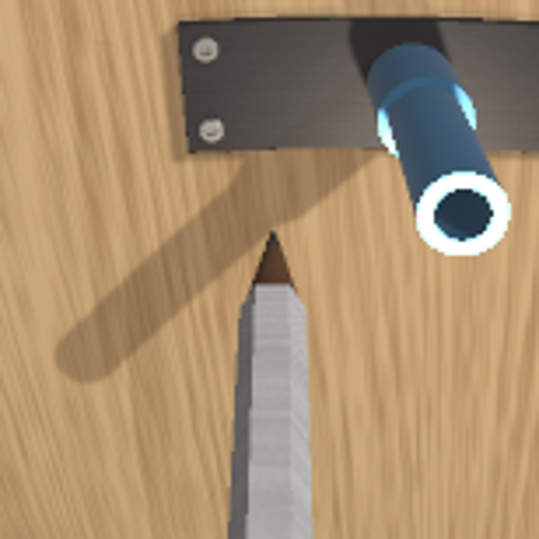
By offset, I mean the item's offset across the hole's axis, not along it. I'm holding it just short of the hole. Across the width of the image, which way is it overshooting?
To the left.
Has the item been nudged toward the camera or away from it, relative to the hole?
Toward it
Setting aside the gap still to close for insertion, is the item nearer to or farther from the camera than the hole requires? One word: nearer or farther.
nearer
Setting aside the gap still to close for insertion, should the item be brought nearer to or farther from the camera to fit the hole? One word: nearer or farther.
farther
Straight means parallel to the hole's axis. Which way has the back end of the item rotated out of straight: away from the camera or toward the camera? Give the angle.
Away from the camera, 3.3°
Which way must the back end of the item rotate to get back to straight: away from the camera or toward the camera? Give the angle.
Toward the camera, 3.3°
